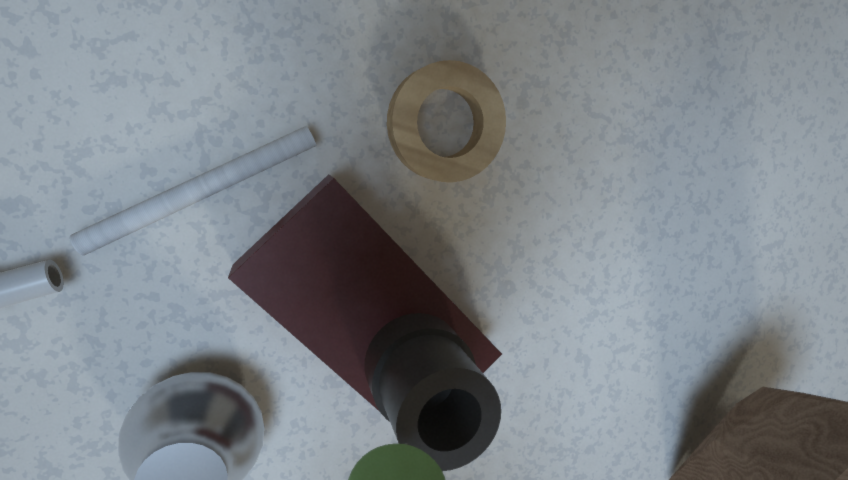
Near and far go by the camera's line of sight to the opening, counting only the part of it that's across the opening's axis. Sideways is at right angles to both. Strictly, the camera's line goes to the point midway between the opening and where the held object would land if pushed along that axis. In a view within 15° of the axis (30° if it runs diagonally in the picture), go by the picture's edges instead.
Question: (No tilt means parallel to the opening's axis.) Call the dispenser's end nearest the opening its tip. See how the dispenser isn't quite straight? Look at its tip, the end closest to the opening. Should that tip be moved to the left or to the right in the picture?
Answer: Left

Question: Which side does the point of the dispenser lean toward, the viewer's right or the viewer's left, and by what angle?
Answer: The viewer's right, 11.4°

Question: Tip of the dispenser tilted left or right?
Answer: Right

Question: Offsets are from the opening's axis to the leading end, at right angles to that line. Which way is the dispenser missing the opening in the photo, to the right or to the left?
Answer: It's missing it to the left.

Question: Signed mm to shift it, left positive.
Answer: -12.8 mm

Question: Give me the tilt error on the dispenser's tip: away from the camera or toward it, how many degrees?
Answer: Away from the camera, 17.4°
